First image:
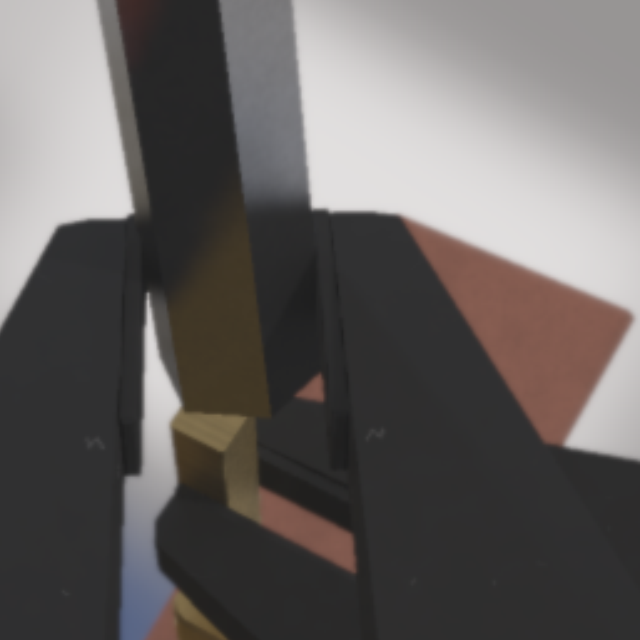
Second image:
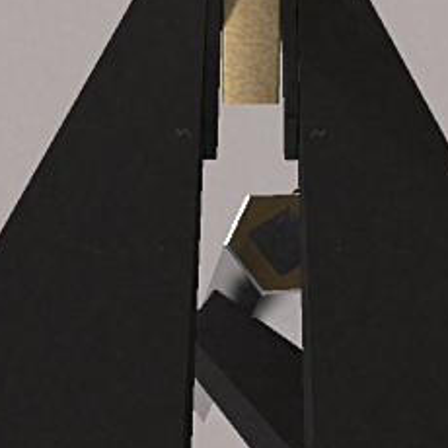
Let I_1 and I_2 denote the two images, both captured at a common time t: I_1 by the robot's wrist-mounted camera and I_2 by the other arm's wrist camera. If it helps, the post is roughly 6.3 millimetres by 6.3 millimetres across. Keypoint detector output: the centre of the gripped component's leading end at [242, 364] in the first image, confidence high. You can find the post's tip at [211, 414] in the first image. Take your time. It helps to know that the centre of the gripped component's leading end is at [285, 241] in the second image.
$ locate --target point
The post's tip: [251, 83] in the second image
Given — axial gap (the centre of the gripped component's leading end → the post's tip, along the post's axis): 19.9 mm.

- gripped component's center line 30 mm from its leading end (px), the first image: [203, 75]
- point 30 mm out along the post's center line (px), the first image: [194, 229]
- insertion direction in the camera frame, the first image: [0.03, 0.62, 0.78]
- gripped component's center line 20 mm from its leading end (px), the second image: [254, 309]
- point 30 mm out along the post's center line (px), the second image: [249, 245]
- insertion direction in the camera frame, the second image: [0.01, -0.76, -0.65]
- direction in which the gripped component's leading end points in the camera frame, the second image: [0.19, -0.61, -0.77]
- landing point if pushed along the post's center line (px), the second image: [289, 129]
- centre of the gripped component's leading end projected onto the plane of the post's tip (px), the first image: [249, 477]
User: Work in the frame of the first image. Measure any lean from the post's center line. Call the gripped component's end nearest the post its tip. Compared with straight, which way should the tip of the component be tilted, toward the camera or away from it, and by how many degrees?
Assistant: Away from the camera, 14°
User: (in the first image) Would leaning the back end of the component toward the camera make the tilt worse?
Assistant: No
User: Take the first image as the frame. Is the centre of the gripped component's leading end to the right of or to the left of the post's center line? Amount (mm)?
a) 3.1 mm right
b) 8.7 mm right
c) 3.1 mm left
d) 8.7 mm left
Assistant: a
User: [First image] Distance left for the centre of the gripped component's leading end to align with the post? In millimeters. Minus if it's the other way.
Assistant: +3.1
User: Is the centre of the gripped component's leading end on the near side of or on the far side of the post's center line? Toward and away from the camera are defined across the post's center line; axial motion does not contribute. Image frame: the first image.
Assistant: near side
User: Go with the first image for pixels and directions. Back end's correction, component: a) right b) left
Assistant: a
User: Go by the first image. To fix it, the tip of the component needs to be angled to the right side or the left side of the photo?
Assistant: It needs to be angled to the left side.
